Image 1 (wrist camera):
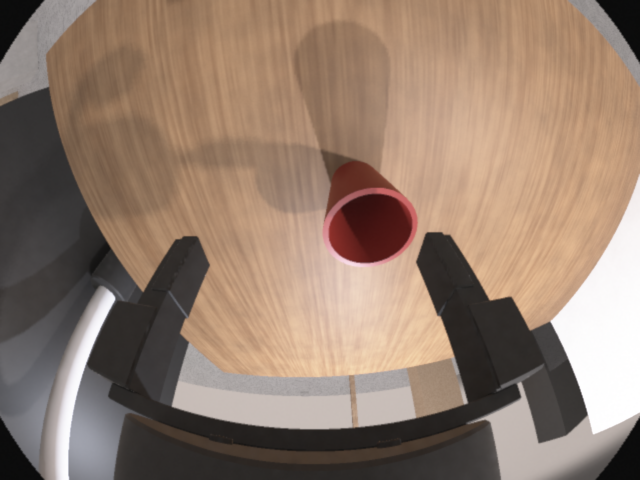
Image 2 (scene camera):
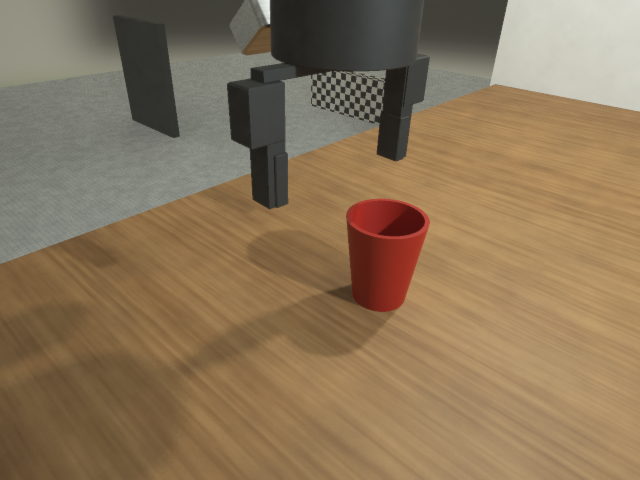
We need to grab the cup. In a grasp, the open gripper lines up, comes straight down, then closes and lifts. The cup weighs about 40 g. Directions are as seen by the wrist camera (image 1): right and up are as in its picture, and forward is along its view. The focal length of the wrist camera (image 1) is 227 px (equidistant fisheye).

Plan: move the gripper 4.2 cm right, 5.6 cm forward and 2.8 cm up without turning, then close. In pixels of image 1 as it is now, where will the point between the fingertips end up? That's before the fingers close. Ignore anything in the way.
(374, 205)

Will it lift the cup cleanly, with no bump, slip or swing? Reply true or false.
true

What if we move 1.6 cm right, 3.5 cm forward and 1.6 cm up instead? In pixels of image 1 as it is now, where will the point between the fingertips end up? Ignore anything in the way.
(339, 220)

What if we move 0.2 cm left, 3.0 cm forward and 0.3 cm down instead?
(308, 253)

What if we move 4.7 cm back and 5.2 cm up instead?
(305, 71)

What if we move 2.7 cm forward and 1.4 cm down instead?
(312, 273)
